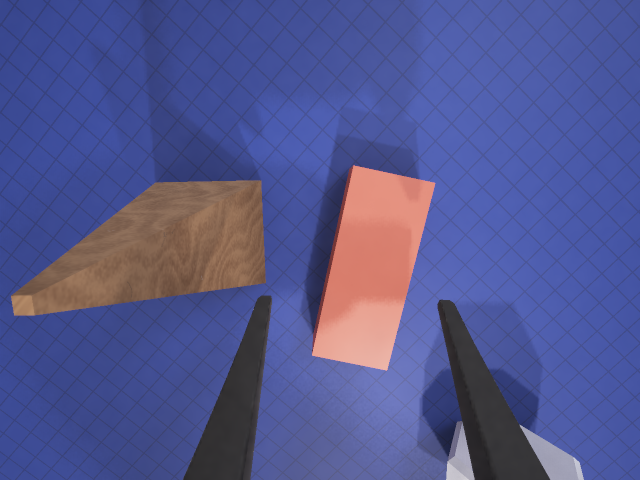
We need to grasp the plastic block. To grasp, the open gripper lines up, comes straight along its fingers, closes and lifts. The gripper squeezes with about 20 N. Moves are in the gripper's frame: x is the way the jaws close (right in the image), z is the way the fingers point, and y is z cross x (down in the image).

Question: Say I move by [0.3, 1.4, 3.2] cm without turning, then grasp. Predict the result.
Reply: It's held firmly, and lifts cleanly.

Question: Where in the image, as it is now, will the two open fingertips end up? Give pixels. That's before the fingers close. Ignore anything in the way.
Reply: [289, 256] and [422, 260]

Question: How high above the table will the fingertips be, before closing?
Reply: 2.0 cm

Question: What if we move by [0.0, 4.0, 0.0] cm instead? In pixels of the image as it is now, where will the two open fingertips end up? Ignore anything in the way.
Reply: [280, 342] and [414, 346]
